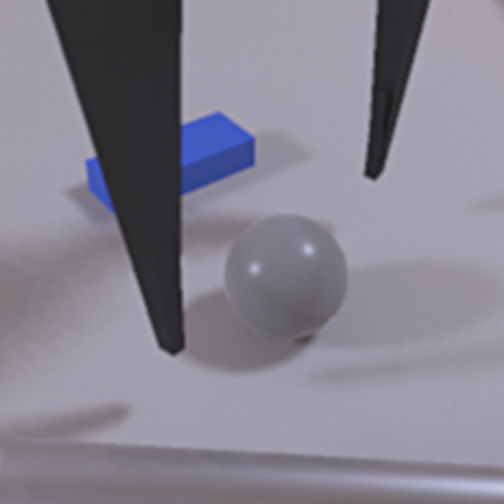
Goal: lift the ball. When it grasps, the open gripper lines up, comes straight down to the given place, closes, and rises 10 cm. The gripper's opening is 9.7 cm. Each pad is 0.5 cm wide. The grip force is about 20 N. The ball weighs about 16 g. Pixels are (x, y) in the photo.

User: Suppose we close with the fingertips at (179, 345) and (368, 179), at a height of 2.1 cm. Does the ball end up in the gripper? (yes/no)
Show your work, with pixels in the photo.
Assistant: Way in: clear.
The fingers overlap it by 1.6 cm from their tips.
Width at the pads: 3.5 cm
Once gripped, the pads press on it about 15° from head-on.
Weight: about 16 g
Center of mass: (286, 276), 0.5 cm horizontally from the middle of where it's gripped
The pads can hold that.
Answer: yes
